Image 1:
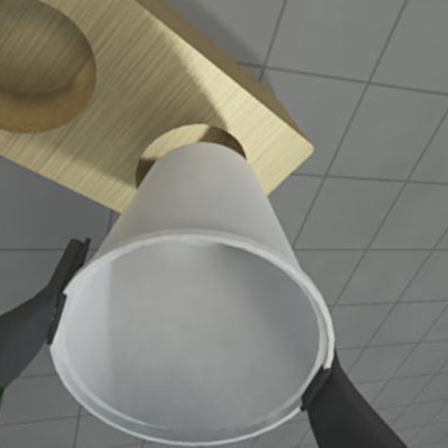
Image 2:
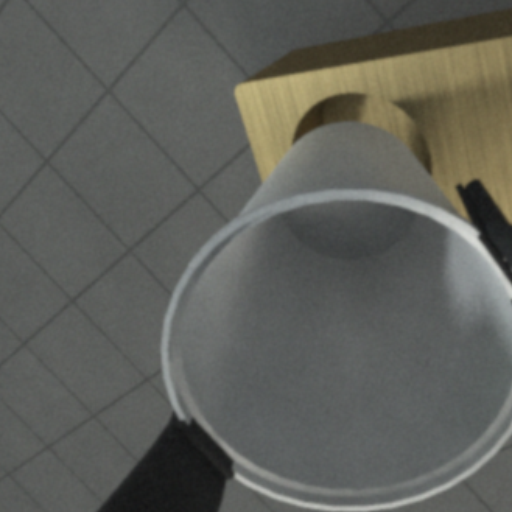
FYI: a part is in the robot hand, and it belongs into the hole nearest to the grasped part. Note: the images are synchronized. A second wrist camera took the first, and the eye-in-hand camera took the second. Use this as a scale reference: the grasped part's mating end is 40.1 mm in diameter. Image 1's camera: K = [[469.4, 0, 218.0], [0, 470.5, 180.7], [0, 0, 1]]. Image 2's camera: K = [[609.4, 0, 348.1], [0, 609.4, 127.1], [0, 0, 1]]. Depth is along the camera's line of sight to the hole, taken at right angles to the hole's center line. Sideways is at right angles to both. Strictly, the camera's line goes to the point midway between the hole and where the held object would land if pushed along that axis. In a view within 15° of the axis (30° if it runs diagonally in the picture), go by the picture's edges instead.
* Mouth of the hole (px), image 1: (192, 174)
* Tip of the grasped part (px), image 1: (202, 197)
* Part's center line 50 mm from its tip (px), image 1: (196, 292)
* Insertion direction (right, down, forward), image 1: [-0.25, -0.60, 0.76]
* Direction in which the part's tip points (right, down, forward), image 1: [0.00, -0.44, 0.90]
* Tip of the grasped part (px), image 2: (349, 193)
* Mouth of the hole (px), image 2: (359, 162)
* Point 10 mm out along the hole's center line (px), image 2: (348, 177)
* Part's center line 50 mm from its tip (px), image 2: (349, 296)
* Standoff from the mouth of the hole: 16.8 mm
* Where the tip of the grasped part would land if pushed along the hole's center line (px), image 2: (367, 167)
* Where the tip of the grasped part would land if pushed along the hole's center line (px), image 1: (192, 168)
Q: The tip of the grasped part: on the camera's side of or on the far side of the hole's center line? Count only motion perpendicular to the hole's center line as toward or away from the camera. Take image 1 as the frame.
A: Camera's side
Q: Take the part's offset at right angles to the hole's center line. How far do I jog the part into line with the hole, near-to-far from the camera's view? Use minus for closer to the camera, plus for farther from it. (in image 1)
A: +2.7 mm
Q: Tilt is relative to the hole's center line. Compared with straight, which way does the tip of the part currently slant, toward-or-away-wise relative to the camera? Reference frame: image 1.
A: Away from the camera
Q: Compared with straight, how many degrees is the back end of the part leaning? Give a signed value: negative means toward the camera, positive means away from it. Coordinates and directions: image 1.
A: -15°
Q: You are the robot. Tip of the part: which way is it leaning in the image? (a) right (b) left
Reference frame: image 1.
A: a
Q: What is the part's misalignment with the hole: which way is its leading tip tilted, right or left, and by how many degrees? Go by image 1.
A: Right, 11 degrees
